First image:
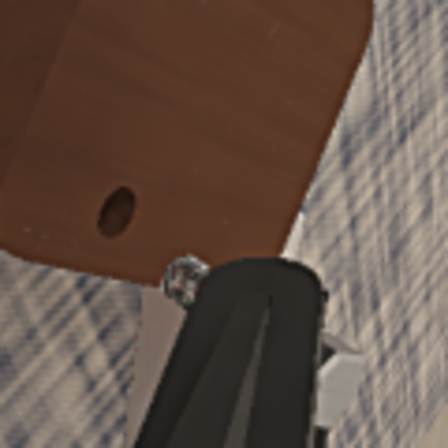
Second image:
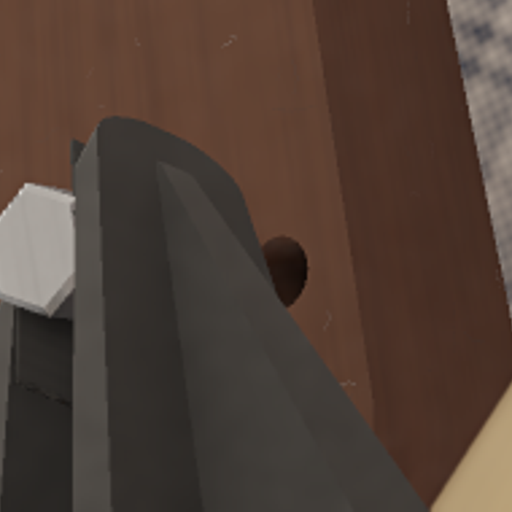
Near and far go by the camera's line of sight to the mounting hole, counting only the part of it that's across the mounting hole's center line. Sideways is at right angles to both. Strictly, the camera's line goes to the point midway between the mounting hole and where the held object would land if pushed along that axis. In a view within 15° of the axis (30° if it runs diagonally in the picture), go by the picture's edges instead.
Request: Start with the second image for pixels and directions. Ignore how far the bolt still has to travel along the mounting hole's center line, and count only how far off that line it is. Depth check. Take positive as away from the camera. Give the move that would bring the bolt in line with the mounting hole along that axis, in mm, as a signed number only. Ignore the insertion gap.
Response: +4.6

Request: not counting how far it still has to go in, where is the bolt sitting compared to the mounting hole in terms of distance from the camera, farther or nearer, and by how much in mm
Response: nearer, 4.6 mm

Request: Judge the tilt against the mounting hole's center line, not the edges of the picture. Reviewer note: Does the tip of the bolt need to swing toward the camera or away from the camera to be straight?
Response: The tip needs to swing 12° toward the camera.

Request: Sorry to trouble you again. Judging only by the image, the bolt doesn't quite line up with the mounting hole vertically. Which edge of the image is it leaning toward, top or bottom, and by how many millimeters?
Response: Bottom, 1.8 mm

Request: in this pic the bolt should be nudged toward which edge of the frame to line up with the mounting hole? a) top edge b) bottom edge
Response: a

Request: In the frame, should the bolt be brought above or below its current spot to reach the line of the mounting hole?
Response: Above

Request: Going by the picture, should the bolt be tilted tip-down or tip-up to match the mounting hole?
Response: tip-down

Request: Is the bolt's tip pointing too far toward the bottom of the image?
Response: No
